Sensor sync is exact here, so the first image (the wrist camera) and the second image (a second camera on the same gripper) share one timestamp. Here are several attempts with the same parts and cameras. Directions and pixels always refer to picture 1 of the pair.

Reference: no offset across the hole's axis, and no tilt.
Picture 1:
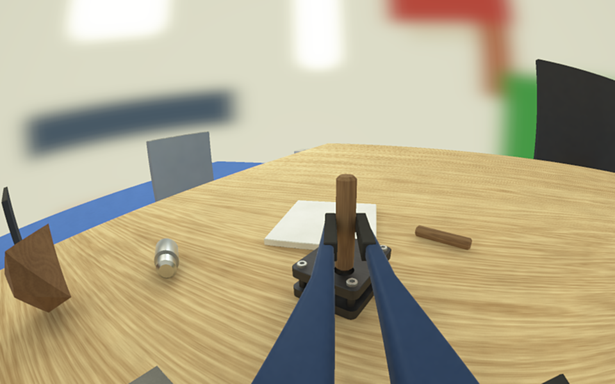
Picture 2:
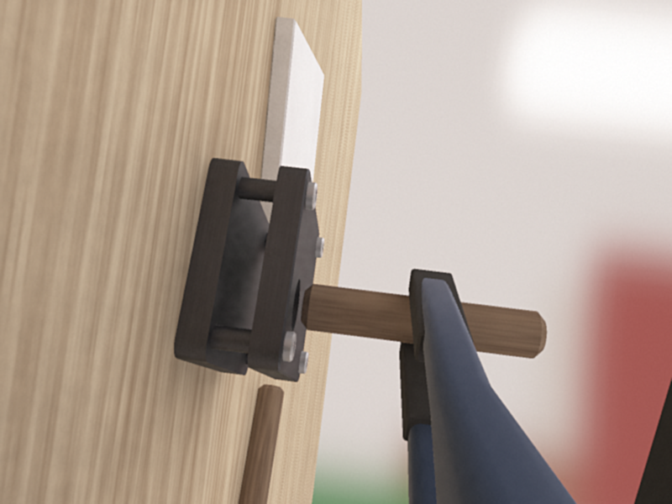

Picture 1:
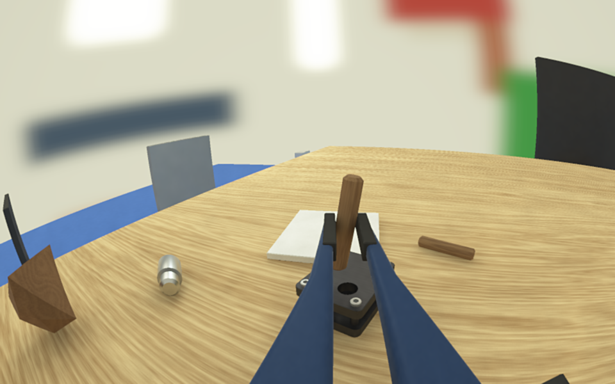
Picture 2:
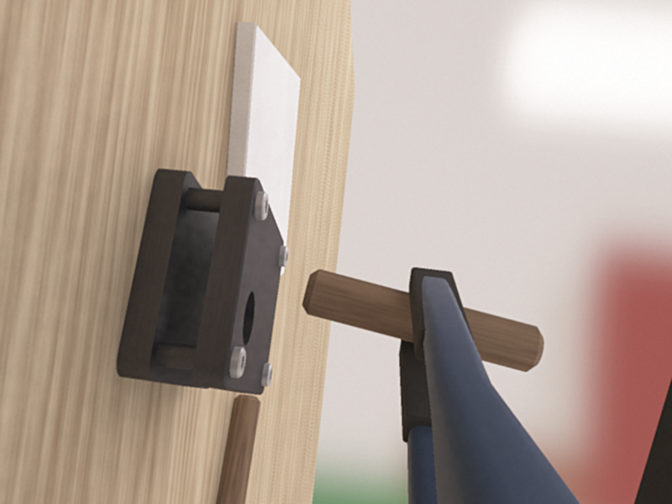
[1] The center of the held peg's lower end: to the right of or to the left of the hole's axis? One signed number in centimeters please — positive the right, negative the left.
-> -0.63
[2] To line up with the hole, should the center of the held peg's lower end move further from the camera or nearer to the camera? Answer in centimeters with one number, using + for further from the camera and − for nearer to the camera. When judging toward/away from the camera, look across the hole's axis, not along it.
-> -0.51
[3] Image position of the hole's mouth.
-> (347, 288)
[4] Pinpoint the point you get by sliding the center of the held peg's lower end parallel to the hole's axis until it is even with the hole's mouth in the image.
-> (337, 283)
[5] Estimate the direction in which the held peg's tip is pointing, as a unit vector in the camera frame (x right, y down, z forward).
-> [-0.11, 0.95, 0.30]

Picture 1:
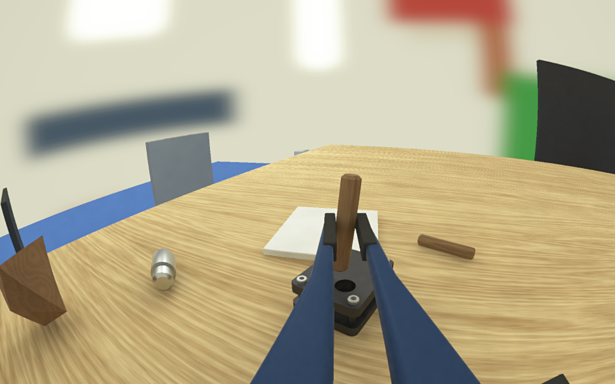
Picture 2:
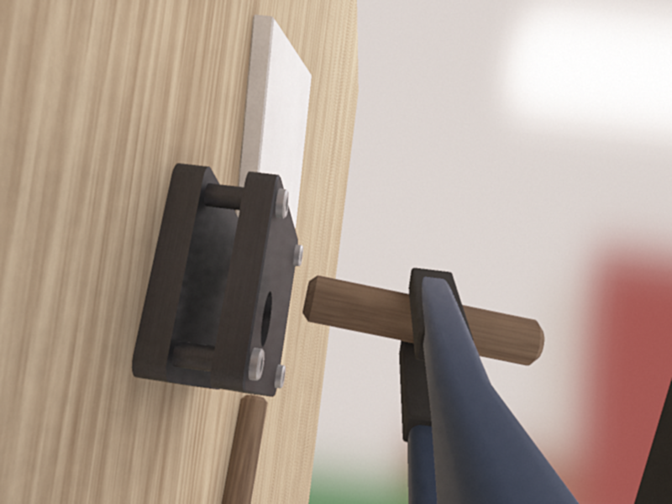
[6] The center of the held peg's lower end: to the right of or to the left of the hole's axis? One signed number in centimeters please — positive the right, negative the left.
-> -0.39
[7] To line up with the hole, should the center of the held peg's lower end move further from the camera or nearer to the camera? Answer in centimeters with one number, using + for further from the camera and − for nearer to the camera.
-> -0.63
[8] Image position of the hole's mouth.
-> (345, 285)
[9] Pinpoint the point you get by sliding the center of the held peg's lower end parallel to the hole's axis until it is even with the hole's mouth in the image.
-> (338, 278)
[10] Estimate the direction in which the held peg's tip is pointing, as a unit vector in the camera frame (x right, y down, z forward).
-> [-0.08, 0.97, 0.23]

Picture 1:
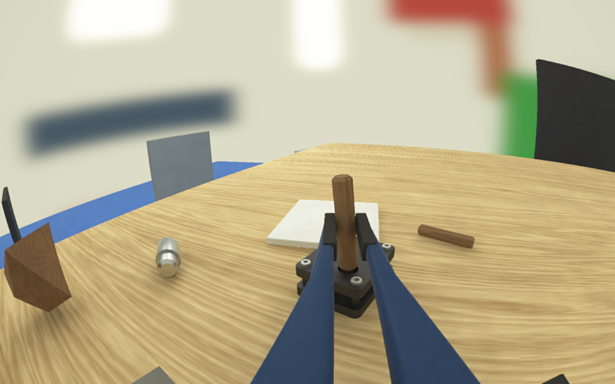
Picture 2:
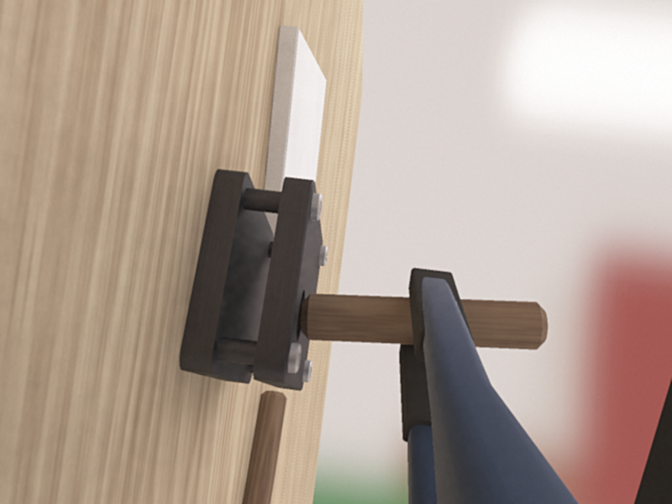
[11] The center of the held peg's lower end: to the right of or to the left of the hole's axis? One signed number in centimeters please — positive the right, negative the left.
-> 0.02
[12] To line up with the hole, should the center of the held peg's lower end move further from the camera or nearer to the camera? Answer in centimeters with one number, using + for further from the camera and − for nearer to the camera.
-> -0.04
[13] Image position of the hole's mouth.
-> (348, 268)
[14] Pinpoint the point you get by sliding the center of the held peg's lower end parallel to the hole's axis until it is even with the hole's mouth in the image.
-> (348, 268)
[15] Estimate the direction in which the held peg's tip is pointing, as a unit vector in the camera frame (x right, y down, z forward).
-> [0.12, 0.95, 0.28]

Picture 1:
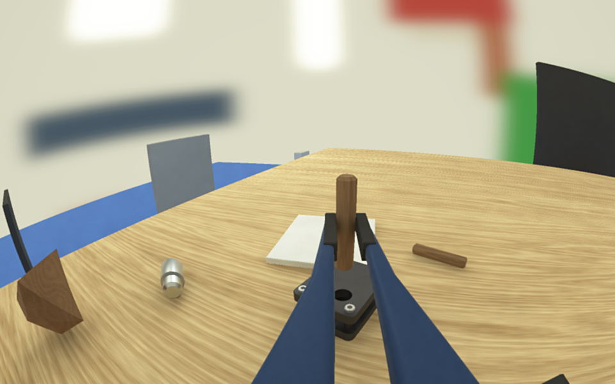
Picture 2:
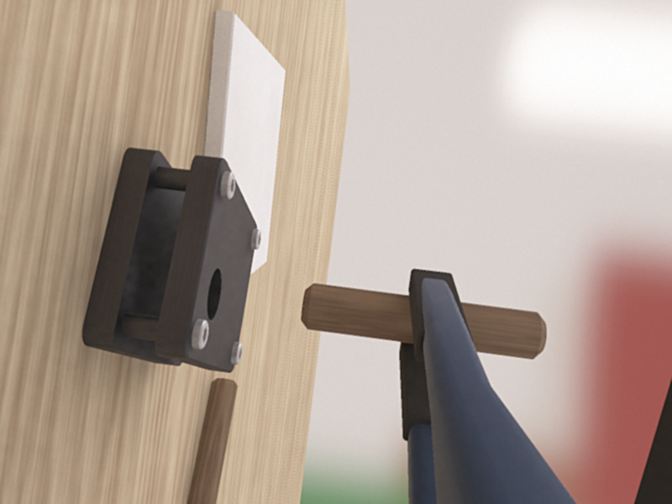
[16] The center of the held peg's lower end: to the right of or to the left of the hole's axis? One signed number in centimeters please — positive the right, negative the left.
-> 0.00
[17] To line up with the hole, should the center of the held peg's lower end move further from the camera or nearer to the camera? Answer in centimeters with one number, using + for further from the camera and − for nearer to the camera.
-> -0.01
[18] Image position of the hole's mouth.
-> (342, 294)
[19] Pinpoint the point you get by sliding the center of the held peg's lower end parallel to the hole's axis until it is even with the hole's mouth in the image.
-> (342, 294)
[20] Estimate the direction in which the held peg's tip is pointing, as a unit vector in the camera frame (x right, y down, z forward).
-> [0.02, 0.96, 0.29]
